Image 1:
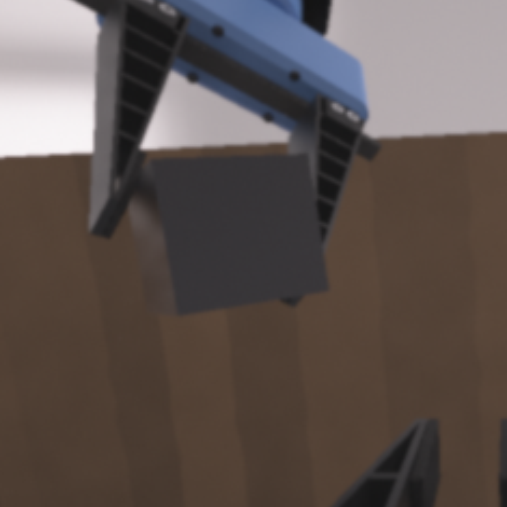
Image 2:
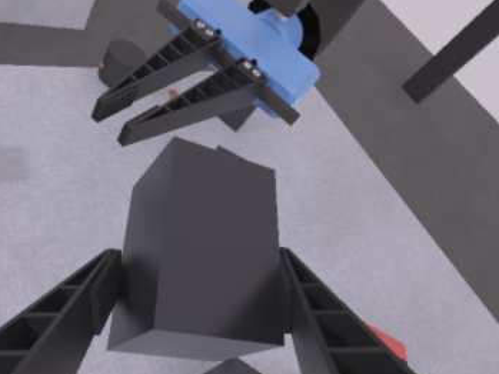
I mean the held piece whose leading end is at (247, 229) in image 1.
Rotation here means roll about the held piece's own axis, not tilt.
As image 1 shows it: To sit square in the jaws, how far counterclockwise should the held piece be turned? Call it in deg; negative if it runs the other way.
-30
